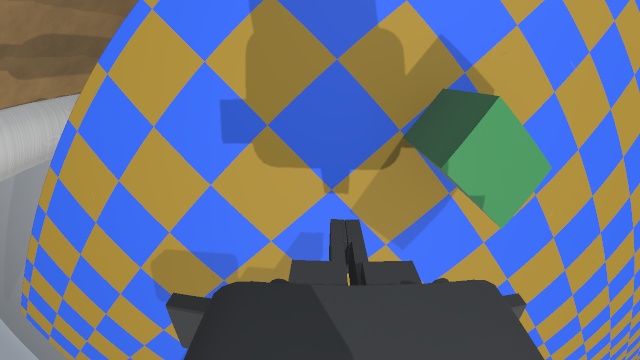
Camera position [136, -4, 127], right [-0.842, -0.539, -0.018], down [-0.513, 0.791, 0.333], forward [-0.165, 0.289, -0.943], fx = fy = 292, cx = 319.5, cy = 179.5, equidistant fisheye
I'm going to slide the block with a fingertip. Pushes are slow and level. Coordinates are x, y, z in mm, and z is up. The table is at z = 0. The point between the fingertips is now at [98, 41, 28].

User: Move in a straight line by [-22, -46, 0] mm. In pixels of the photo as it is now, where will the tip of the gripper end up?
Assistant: [458, 170]

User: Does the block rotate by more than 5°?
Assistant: No.

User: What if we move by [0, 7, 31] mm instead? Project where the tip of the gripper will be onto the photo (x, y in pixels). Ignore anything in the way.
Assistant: [335, 300]

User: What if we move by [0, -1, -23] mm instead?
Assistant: [342, 208]
